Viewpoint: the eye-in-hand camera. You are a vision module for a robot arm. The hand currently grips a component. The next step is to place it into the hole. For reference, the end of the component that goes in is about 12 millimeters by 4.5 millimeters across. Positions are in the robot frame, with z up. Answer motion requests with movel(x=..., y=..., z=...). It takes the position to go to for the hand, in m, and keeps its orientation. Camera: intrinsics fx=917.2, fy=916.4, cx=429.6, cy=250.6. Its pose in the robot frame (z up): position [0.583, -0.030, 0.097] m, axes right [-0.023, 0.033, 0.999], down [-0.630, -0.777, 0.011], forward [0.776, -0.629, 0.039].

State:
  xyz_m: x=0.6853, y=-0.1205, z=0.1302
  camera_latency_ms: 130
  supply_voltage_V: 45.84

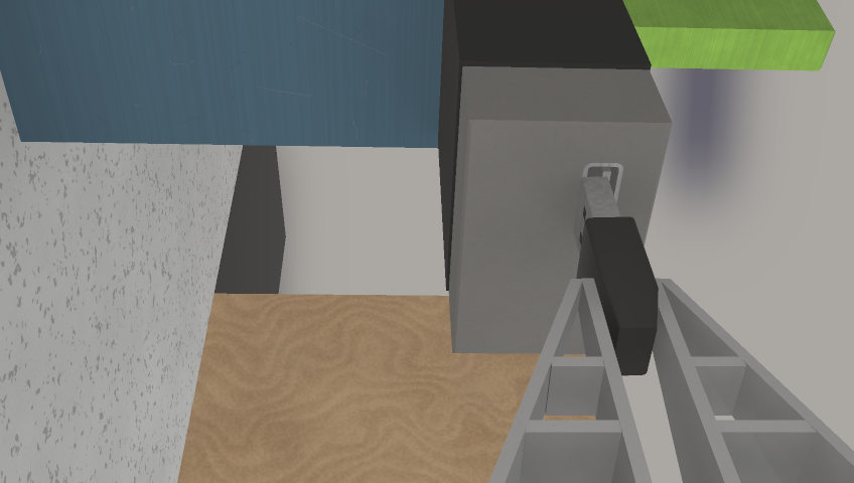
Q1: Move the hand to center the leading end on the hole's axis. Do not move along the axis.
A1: movel(x=0.6853, y=-0.1192, z=0.1315)

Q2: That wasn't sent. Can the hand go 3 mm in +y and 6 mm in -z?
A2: movel(x=0.6853, y=-0.1175, z=0.1242)
